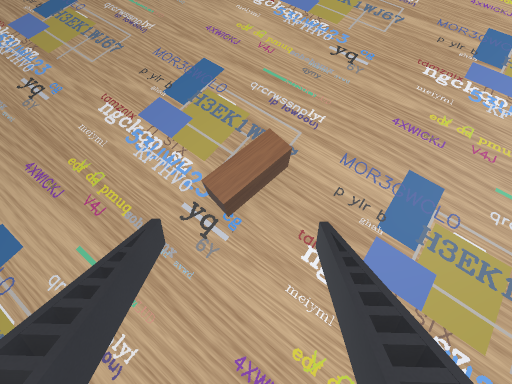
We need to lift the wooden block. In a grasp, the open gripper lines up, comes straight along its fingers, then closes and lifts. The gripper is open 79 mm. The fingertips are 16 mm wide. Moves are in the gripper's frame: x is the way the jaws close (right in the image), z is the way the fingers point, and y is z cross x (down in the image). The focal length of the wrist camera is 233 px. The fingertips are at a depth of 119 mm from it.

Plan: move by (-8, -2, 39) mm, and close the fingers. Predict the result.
It slips out of the fingers as they lift.

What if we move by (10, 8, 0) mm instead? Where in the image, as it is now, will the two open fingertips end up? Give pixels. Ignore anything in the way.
(183, 244) and (333, 247)

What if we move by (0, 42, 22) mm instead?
(185, 262) and (302, 265)

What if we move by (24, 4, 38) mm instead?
(220, 202) and (340, 204)

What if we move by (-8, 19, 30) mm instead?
(172, 228) and (291, 230)

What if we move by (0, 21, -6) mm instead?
(165, 270) and (314, 273)

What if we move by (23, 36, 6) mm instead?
(214, 275) and (345, 278)

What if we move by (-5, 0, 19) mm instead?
(167, 211) and (301, 214)
